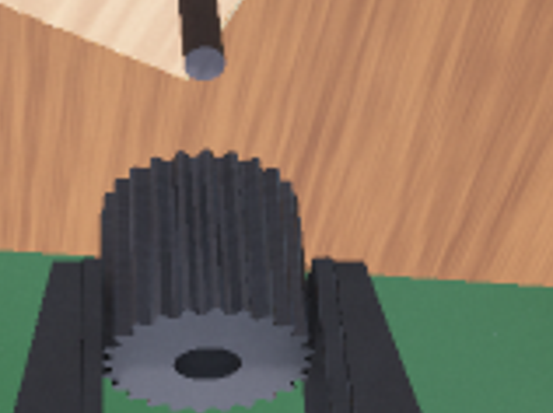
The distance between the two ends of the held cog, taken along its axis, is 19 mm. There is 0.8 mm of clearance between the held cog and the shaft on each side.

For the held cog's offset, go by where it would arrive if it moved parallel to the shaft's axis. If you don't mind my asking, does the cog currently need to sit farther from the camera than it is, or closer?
closer
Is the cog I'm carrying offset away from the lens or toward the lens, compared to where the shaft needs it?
It's offset away from the lens.
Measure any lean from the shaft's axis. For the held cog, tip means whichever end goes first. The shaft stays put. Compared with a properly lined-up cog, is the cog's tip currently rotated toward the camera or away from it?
The tip is rotated 10° toward the camera.
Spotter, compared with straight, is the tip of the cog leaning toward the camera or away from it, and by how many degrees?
Toward the camera, 10°
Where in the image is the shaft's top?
(204, 64)
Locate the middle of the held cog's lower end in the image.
(199, 210)
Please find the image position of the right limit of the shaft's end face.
(225, 62)
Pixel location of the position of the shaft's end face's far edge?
(206, 80)
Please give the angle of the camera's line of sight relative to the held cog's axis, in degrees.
54°
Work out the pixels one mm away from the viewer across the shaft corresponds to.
6.4
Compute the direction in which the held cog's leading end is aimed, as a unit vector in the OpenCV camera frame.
[0.00, -0.81, 0.58]
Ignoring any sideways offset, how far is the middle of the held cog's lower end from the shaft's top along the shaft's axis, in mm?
24.5 mm
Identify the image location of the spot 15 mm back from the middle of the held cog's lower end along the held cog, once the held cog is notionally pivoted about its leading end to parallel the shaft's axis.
(208, 311)
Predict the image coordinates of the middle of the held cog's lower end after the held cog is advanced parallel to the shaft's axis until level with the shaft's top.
(187, 76)
